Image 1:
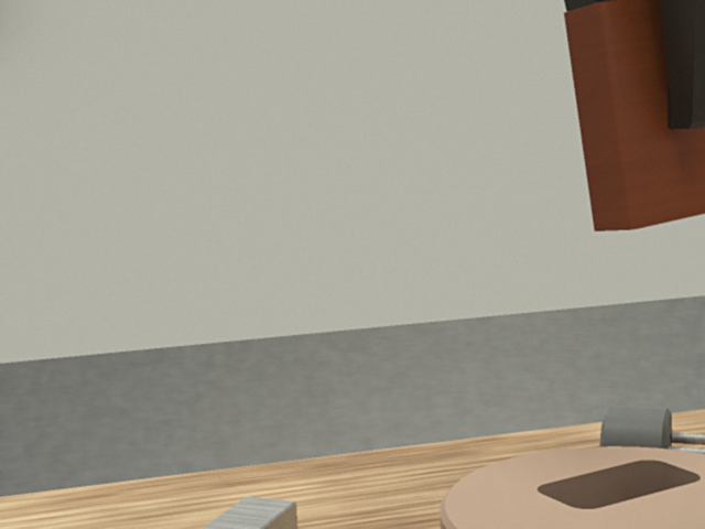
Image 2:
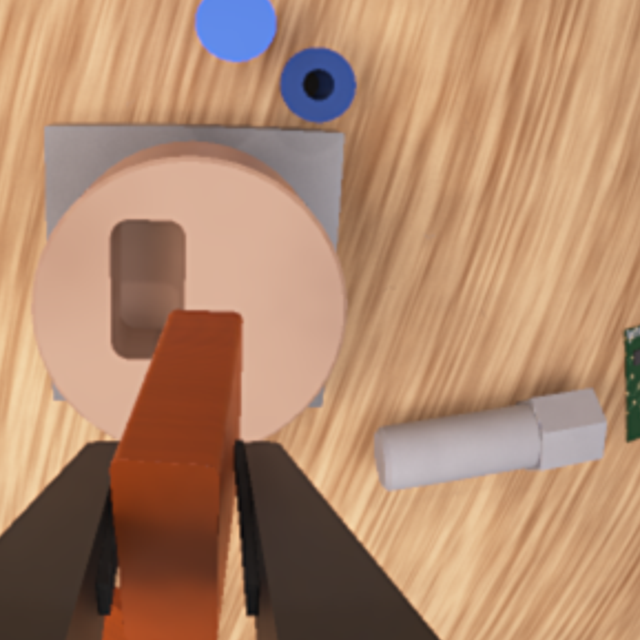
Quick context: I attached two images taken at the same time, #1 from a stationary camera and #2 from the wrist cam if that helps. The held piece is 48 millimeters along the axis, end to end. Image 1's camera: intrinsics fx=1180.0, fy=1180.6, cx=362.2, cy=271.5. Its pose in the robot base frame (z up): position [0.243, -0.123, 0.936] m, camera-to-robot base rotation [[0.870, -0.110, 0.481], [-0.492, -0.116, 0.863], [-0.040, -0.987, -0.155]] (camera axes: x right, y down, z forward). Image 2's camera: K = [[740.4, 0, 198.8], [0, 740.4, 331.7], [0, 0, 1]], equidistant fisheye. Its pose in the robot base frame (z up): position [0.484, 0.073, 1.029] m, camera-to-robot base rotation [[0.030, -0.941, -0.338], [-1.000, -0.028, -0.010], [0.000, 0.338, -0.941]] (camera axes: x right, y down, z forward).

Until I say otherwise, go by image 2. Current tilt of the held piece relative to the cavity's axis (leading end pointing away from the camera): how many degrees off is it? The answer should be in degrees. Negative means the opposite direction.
-4.8
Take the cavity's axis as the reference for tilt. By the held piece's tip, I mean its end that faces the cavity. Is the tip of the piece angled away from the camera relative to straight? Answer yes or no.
no
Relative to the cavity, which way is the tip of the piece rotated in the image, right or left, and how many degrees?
Right, 5.9 degrees
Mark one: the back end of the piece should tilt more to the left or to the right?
right
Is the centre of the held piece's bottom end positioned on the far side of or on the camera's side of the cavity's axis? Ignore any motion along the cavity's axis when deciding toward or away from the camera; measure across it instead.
camera's side
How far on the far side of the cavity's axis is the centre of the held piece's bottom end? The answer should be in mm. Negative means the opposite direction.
-1.9
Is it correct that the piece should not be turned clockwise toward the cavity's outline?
No
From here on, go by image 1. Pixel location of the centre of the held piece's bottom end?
x=666, y=218
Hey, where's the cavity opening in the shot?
x=619, y=483
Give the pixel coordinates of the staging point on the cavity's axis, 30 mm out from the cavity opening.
x=618, y=361
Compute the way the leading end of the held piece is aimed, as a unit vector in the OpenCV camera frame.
[0.16, 0.98, 0.10]
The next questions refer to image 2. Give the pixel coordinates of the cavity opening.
x=147, y=291
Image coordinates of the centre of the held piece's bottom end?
x=205, y=392
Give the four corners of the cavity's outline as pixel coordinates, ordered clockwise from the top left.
x=109, y=219, x=186, y=220, x=183, y=361, x=111, y=359
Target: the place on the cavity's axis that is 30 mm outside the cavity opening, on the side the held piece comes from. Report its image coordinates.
x=138, y=329
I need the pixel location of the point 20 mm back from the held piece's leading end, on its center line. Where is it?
x=192, y=450
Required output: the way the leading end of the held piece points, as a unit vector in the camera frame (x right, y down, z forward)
[0.11, -0.40, 0.91]
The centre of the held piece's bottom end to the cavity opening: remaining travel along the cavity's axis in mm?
65.0 mm
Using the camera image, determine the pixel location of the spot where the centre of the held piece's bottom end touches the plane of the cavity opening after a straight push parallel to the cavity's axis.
x=203, y=290
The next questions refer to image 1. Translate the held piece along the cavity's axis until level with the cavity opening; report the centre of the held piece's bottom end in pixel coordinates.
x=666, y=500
